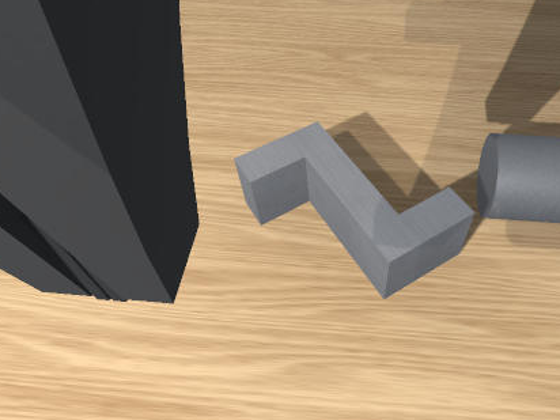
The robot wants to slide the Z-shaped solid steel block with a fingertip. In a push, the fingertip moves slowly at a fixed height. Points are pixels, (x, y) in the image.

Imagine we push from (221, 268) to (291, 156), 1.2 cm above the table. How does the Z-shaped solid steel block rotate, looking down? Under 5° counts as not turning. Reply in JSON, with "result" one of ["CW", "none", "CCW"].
{"result": "CW"}
